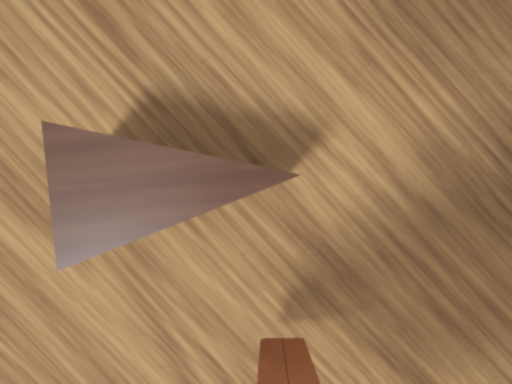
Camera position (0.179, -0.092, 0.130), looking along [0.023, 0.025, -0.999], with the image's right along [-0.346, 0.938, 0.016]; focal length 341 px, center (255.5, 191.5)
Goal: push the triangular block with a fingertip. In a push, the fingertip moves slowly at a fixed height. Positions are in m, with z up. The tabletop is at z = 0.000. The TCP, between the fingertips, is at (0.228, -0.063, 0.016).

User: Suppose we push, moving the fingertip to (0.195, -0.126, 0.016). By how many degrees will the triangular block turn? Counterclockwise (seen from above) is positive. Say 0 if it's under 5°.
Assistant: -21

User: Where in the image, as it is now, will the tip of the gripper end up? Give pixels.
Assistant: (139, 193)

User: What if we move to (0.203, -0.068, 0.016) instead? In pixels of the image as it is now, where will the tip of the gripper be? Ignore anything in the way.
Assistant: (295, 273)

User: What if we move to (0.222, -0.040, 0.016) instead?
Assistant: (351, 353)

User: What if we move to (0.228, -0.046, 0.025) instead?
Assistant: (335, 378)
